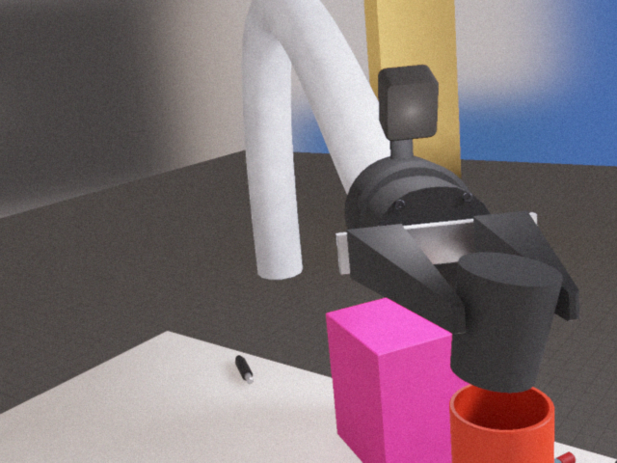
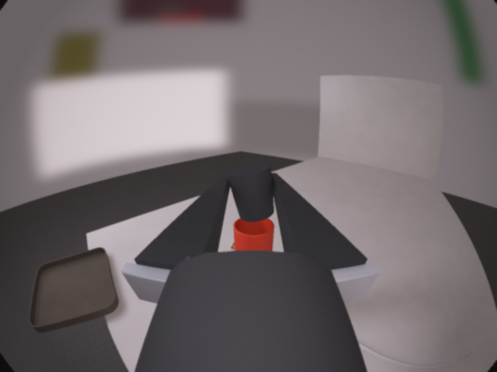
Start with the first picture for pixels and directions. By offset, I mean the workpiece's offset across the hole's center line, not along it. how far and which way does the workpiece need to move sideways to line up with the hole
2.7 mm right
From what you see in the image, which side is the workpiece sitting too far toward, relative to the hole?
The left
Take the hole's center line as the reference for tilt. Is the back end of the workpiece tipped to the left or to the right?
right
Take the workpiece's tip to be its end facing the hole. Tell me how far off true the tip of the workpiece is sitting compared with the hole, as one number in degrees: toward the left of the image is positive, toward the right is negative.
10°
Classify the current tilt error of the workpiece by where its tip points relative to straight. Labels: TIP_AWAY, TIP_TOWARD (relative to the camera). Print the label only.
TIP_TOWARD
